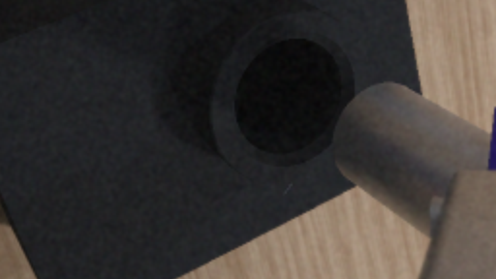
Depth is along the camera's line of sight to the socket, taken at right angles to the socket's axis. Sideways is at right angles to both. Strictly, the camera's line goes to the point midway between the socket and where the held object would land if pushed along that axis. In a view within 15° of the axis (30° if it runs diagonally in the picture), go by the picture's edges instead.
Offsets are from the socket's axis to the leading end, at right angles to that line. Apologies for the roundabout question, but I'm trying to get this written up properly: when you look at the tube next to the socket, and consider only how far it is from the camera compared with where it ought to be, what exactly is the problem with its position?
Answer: It's too far from the camera
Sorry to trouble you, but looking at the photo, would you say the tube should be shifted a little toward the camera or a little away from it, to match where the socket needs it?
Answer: toward
